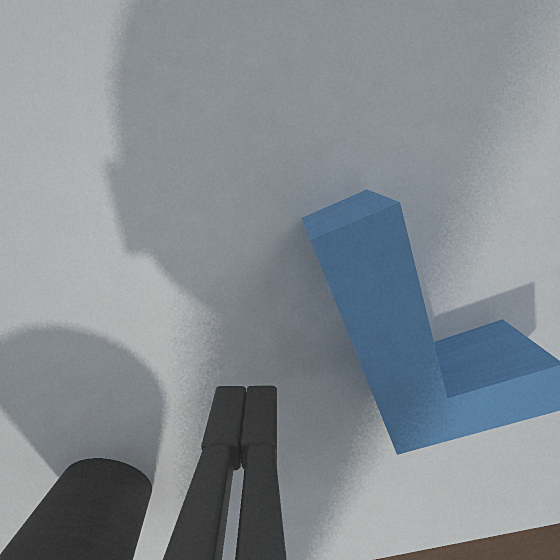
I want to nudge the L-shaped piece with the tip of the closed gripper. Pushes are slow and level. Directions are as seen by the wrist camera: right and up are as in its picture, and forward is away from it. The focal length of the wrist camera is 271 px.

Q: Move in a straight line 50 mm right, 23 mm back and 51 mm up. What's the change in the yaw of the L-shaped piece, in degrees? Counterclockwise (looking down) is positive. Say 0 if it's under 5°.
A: -40

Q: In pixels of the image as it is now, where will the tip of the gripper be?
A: (427, 240)
